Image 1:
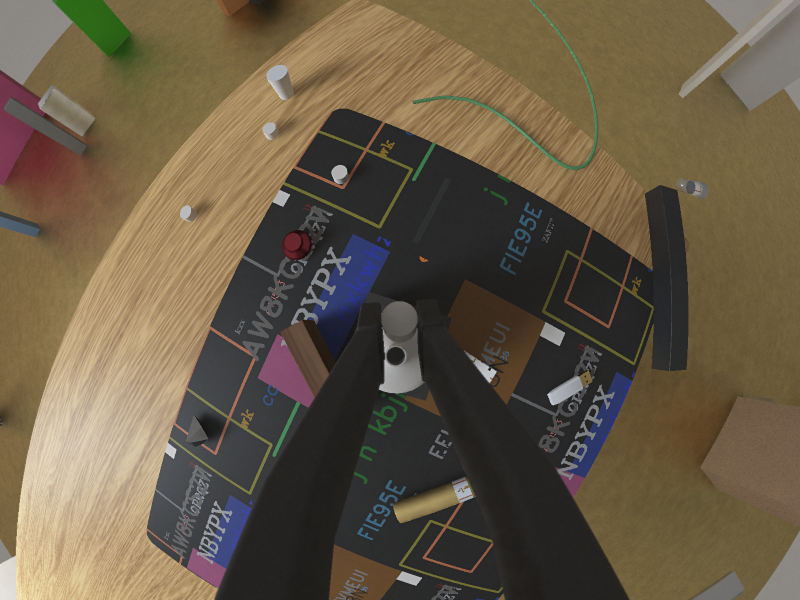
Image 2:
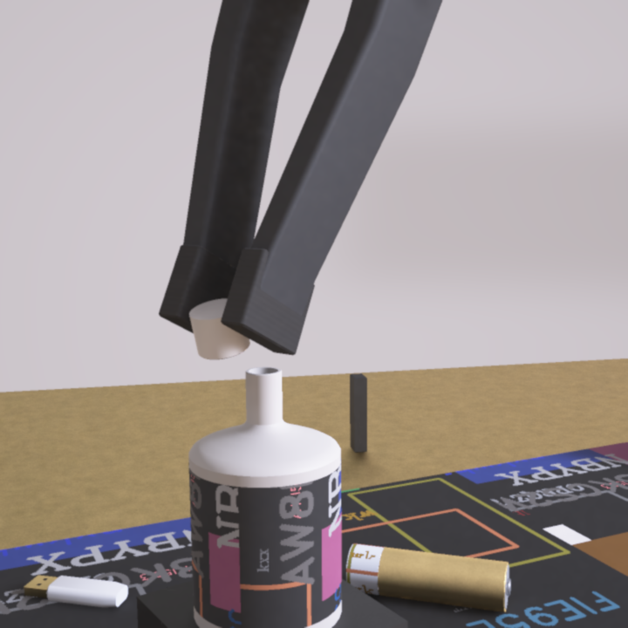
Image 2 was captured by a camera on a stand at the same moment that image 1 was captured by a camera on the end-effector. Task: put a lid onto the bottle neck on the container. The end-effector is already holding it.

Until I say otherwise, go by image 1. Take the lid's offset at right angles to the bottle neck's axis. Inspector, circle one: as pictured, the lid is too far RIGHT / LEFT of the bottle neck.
Right
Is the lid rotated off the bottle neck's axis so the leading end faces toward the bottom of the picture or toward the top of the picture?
down
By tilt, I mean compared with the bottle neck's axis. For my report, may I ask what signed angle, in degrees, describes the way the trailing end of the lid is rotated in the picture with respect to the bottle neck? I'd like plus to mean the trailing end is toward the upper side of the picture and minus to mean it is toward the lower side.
+15°
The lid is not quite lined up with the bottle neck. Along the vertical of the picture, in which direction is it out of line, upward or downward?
Upward
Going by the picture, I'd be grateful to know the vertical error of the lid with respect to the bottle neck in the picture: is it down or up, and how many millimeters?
Up, 13.3 mm
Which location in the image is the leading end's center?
(400,326)
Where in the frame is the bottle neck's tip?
(395,356)
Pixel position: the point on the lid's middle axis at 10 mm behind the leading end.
(399,319)
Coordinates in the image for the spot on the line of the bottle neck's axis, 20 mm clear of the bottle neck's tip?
(395,360)
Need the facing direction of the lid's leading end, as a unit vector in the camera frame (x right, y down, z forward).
[0.03, 0.34, 0.94]
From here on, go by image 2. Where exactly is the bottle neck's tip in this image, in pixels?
(263,370)
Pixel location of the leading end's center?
(224,348)
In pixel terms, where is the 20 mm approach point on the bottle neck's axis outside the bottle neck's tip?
(262,299)
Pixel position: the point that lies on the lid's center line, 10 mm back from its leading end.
(217,314)
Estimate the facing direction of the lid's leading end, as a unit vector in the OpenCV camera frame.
[0.15, 0.92, 0.36]
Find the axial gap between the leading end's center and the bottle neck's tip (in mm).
8.2
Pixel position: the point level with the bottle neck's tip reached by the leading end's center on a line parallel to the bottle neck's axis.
(225,378)
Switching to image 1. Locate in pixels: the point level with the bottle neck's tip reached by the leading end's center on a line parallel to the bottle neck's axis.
(400,326)
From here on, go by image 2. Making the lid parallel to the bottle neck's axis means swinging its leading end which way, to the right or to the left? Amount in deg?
9° left
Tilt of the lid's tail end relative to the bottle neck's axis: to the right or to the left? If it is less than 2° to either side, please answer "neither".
left
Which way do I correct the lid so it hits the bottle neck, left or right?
right
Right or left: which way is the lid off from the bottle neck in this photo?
It's off to the left.
